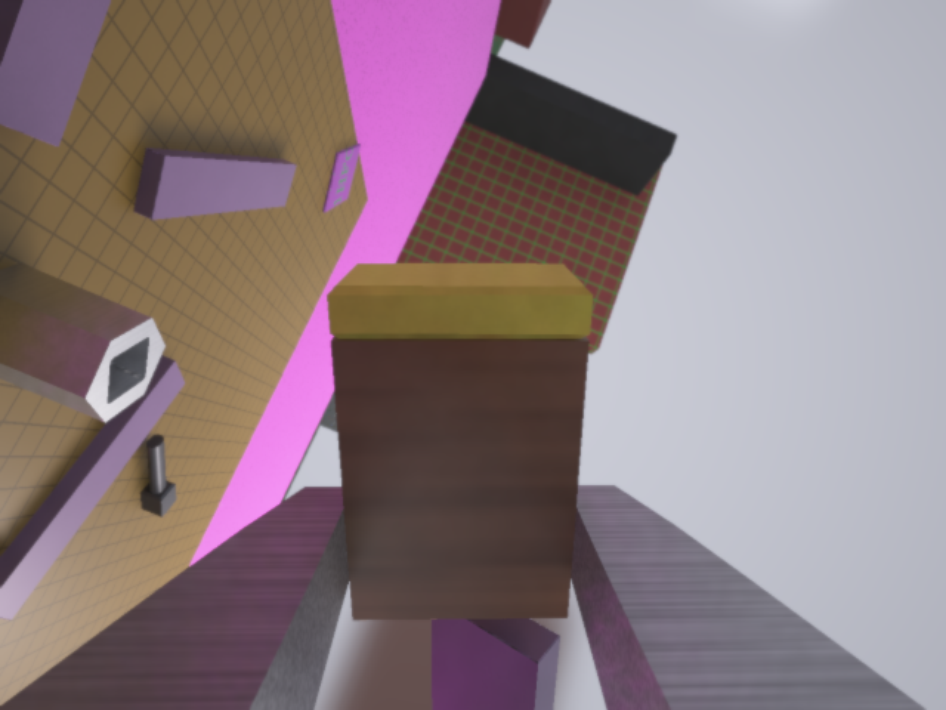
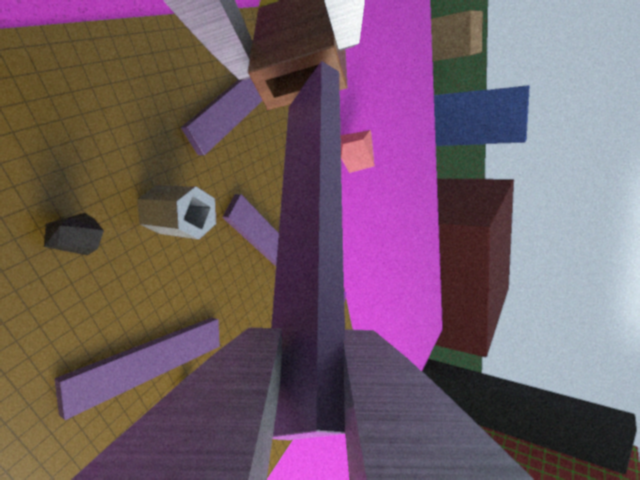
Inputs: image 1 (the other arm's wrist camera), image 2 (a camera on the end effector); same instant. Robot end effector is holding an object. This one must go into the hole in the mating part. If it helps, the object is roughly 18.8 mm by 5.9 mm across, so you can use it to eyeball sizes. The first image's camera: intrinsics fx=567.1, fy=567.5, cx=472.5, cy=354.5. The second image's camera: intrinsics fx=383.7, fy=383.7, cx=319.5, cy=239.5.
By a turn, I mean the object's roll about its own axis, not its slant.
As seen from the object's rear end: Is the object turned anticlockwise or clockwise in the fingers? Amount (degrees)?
32° clockwise
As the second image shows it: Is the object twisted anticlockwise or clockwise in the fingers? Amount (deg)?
32° clockwise
